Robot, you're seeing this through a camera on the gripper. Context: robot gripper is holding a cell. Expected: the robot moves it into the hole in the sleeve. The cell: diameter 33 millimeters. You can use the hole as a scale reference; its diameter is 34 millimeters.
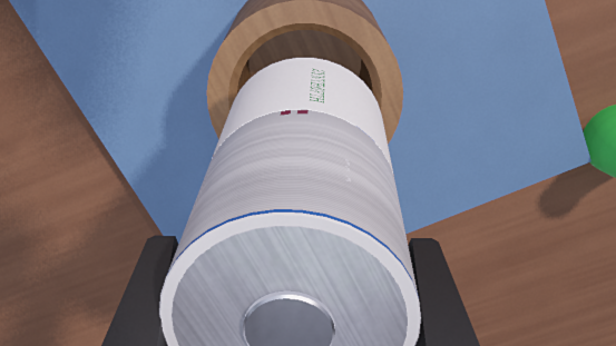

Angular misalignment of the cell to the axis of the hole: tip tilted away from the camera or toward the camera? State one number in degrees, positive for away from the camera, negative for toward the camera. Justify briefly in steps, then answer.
If it were straight, the cell would be seen about 21° from end-on
It's seen about 24° from end-on
Its rear end leans 24 - 21 = 3° away from the camera, so its tip points toward the camera
Answer: -3

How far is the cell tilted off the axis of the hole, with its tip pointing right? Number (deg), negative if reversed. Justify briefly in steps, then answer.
Tip at [305, 132]
50 mm back along its center line: [293, 273]
If it were straight, that would be at [306, 261]
The difference has a component of 12.8 px left
At about 7.09 px/mm, that's 12.8 / 7.09 = 1.8 mm
Its rear end leans asin(1.8 / 50) = 2° that way, so its tip points right
Answer: 2
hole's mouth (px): [305, 100]
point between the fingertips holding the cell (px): [293, 244]
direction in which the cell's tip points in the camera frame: [0.03, -0.47, 0.88]
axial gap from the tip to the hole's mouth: 22.7 mm
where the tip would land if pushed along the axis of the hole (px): [305, 99]
